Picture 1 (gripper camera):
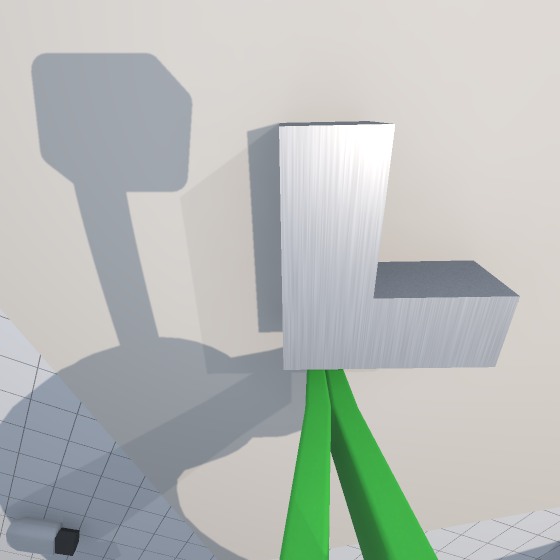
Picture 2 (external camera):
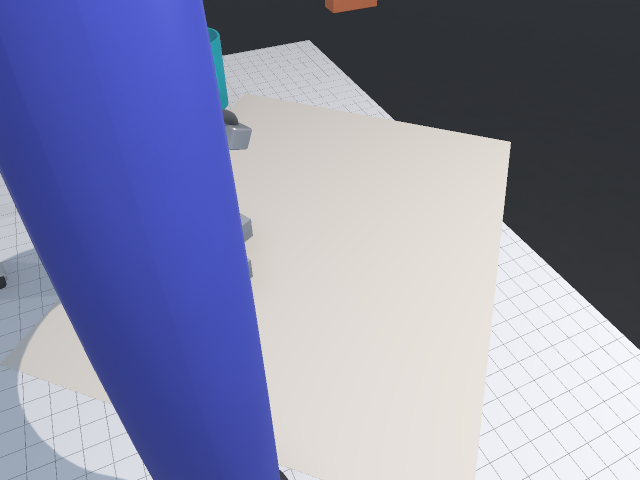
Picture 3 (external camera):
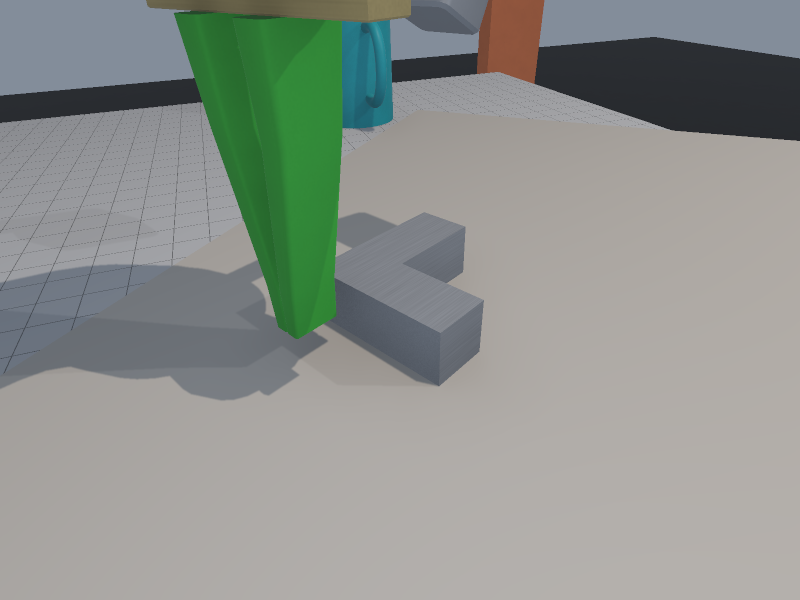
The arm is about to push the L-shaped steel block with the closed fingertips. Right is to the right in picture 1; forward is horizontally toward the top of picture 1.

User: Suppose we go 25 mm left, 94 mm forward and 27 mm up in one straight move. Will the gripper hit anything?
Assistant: Yes.
